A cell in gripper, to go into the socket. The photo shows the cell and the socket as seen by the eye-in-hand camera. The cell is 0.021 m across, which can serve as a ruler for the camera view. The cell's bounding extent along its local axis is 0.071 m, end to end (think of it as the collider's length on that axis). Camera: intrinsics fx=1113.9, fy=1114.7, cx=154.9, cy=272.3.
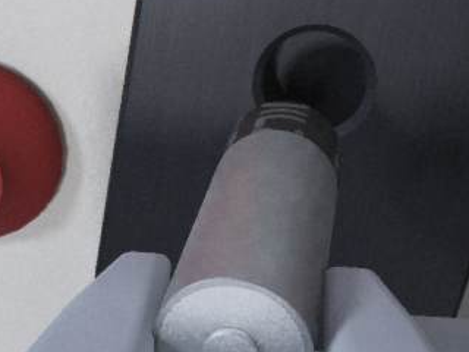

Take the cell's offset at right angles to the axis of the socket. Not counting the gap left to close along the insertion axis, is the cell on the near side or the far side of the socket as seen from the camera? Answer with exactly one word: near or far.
near

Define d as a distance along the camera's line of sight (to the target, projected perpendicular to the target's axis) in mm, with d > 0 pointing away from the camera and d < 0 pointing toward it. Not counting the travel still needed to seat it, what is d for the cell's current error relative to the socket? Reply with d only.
-0.6

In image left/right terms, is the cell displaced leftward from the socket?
Yes

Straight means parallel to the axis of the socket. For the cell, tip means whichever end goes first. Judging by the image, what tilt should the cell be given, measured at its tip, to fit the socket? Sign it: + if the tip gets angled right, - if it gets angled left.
-5°

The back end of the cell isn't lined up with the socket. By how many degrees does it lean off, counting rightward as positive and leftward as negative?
-5°

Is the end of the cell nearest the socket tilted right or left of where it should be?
right
